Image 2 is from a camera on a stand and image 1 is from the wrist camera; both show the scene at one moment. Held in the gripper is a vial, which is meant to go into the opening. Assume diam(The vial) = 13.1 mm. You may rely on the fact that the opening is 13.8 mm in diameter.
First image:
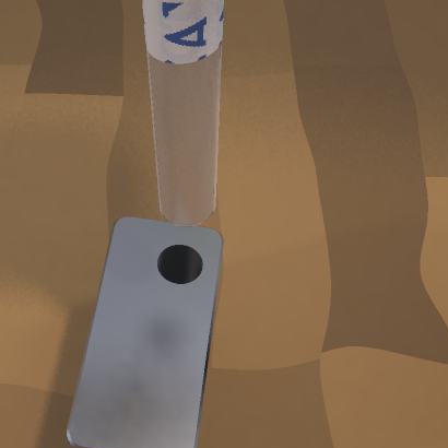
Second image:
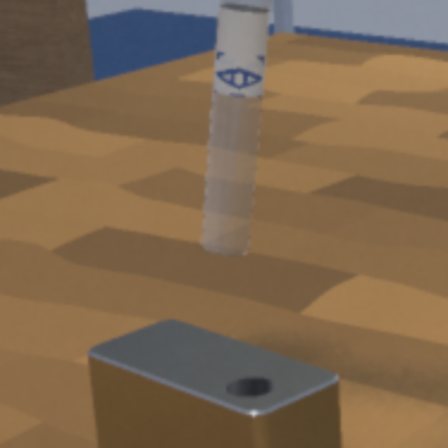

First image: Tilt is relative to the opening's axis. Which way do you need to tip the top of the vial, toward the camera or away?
toward

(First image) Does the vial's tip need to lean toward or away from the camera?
It needs to lean away from the camera.

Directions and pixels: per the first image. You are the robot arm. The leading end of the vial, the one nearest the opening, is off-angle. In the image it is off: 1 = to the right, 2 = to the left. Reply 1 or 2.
1

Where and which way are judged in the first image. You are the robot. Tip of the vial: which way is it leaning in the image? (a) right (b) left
a

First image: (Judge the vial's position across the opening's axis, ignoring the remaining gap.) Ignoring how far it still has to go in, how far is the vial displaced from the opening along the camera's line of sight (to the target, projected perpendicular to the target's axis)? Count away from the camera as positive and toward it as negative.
-7.5 mm

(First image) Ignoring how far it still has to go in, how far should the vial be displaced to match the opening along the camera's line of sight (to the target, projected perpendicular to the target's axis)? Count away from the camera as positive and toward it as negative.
+7.5 mm

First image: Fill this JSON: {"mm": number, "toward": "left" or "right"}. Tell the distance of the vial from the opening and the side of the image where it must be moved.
{"mm": 0.8, "toward": "right"}

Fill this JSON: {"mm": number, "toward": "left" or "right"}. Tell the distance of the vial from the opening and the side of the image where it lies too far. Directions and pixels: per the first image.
{"mm": 0.8, "toward": "left"}

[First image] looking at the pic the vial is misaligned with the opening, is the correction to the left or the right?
to the right
